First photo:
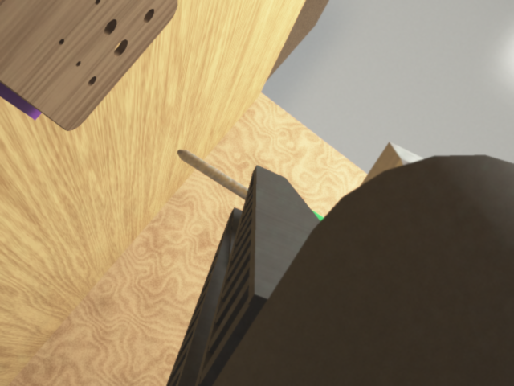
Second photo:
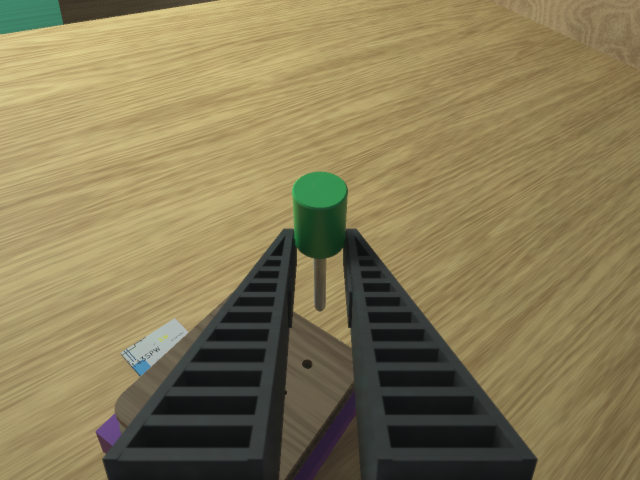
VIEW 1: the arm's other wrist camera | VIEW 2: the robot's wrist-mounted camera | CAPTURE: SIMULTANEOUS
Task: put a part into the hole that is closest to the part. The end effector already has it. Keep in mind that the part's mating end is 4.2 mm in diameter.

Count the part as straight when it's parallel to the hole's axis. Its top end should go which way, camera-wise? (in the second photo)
Away from the camera.
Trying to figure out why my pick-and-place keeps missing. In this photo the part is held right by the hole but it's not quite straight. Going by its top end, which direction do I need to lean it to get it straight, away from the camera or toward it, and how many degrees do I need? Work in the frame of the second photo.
Away from the camera, 6°
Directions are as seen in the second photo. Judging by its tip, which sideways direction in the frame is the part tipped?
Right
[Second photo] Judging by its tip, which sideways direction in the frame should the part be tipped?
Left
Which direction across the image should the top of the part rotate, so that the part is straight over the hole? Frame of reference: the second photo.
Right
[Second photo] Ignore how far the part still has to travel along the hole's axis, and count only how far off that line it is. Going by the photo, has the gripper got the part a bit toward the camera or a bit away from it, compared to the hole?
A bit toward the camera, 3.0 mm.
